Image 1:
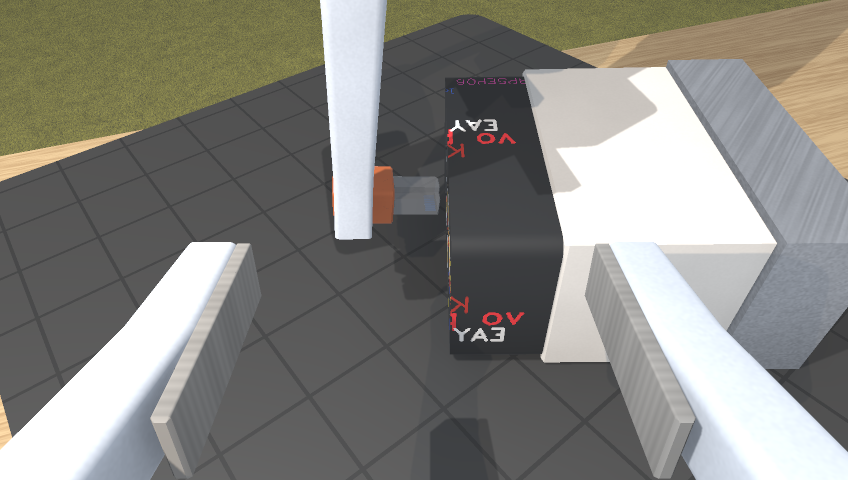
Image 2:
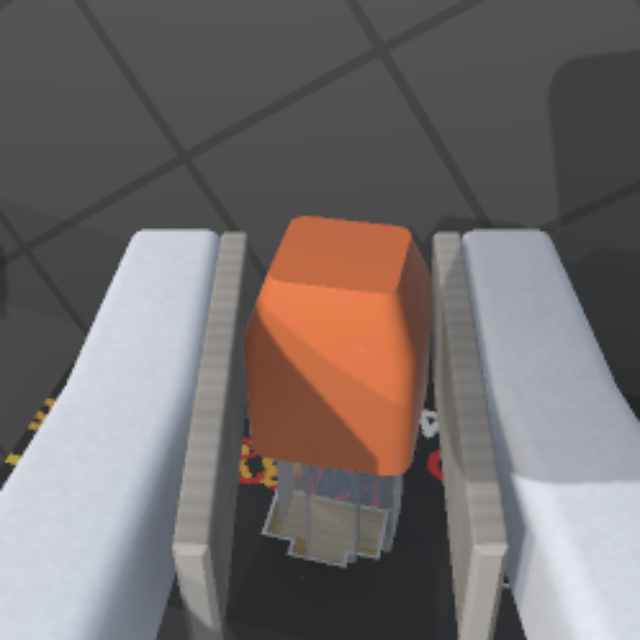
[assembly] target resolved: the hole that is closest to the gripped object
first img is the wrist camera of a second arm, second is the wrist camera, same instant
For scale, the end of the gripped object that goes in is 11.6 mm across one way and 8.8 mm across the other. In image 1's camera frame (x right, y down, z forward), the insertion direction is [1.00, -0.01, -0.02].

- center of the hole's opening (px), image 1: (448, 205)
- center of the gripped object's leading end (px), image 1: (437, 195)
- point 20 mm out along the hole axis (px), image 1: (388, 206)
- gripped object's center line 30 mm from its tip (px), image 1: (346, 194)
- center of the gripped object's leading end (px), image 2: (341, 521)
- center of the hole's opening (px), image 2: (326, 522)
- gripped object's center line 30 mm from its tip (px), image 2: (341, 294)
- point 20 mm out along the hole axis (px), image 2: (350, 378)
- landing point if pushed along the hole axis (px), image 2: (337, 544)
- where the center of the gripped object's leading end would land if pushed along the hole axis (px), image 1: (447, 195)
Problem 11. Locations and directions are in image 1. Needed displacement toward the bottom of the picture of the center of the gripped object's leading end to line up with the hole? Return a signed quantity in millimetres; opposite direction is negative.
3.4
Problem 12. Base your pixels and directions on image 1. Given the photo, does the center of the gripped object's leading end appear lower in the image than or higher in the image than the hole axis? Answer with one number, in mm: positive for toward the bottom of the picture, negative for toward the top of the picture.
-3.4
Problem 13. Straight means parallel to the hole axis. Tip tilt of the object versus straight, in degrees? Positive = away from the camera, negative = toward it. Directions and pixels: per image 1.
+9°
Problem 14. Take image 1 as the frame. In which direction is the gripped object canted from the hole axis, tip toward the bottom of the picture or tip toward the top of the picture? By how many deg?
down, 1°
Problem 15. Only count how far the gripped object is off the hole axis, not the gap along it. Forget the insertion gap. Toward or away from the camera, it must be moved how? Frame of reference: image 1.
Away from the camera
